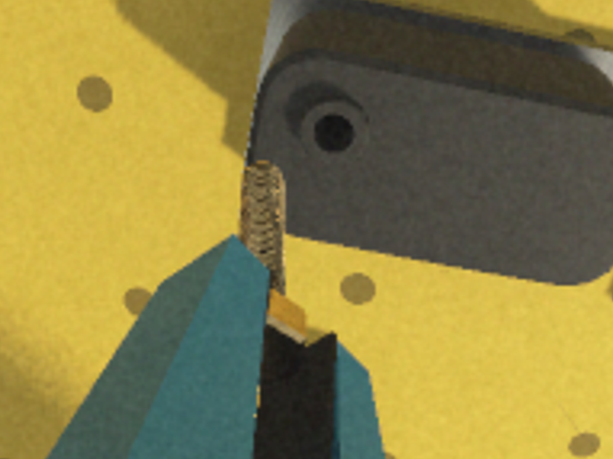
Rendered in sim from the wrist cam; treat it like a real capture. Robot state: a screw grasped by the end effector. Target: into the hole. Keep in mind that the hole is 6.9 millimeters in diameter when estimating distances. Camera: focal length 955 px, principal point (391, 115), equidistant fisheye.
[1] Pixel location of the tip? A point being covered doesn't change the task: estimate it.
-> (262, 179)

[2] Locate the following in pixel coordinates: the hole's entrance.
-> (333, 133)

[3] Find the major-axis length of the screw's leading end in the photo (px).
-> 41 px

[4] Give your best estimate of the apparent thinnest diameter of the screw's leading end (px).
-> 35 px

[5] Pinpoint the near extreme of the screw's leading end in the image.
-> (267, 162)

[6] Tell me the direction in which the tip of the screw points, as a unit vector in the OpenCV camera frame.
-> [-0.11, -0.45, 0.89]

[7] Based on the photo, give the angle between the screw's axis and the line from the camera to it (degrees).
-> 30°

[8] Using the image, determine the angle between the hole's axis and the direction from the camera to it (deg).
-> 20°

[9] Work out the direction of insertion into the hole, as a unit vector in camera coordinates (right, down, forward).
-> [0.01, -0.32, 0.95]

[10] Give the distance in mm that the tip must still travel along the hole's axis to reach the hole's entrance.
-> 26 mm

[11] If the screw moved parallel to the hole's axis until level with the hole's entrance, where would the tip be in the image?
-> (283, 118)

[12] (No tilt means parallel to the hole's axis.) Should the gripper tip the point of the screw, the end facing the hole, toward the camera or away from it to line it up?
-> Away from it

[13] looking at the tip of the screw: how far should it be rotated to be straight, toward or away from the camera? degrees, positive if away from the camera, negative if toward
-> +6°

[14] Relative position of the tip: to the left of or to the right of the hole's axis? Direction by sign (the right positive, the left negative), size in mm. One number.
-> -9

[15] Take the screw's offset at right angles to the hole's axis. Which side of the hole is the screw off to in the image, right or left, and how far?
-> Left, 9 mm

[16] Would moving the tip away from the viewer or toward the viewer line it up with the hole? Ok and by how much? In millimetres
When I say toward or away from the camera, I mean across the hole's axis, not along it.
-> 0 mm

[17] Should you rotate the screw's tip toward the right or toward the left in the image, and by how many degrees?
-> Toward the right, 9°
